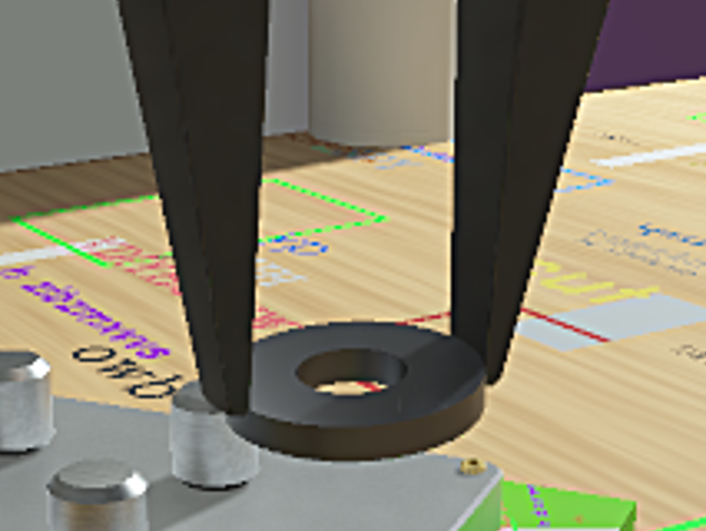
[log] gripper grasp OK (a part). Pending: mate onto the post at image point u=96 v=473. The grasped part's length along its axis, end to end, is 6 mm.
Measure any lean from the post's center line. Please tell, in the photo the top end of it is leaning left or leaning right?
left
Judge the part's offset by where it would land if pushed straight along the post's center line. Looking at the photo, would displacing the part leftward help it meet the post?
Yes
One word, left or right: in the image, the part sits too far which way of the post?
right
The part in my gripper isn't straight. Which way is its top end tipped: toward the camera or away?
Toward the camera.
